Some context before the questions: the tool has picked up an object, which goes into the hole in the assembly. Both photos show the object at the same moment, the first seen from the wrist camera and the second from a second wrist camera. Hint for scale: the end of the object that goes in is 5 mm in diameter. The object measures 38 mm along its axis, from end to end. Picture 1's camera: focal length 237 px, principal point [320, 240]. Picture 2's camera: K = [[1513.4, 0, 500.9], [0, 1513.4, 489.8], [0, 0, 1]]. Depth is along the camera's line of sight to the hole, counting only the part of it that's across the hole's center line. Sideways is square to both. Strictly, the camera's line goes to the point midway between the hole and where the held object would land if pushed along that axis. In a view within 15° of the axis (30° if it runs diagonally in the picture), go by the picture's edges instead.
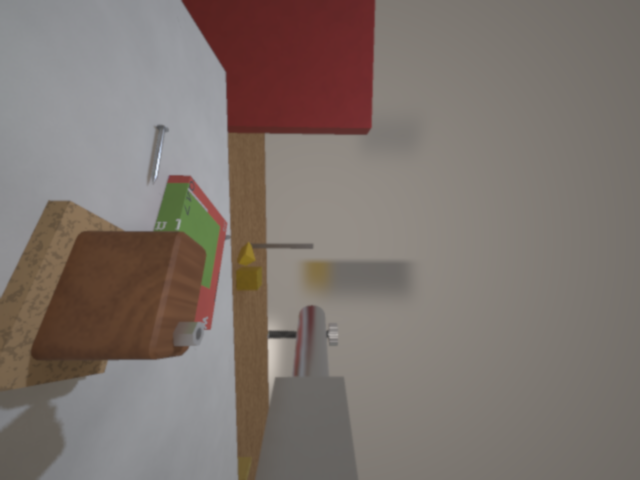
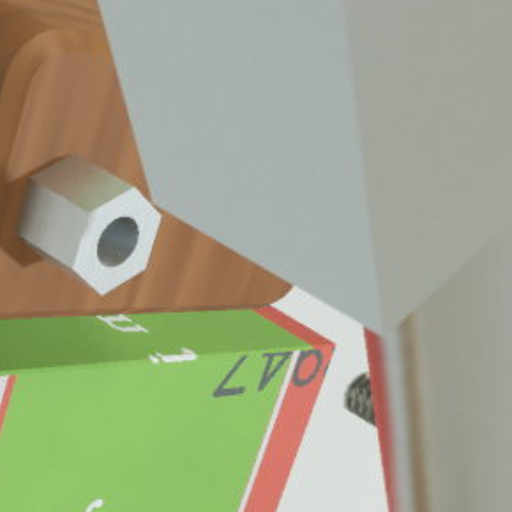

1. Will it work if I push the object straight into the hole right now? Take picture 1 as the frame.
Yes. It's lined up and straight, so guide it straight in.
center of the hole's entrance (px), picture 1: [198, 333]
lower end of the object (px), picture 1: [268, 334]
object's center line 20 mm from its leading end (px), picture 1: [304, 334]
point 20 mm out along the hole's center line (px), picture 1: [235, 333]
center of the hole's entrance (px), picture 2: [118, 241]
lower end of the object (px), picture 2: [356, 390]
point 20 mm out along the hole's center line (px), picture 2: [240, 315]
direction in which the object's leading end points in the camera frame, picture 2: [-0.79, -0.48, 0.38]
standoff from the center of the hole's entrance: 38 mm
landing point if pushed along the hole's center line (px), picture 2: [114, 243]
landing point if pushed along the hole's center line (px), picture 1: [198, 334]
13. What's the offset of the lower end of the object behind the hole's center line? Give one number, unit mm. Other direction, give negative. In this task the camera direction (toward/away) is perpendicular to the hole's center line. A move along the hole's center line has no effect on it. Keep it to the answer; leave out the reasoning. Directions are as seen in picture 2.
0
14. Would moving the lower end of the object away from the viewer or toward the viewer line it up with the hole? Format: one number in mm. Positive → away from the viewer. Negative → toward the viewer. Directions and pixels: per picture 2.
0
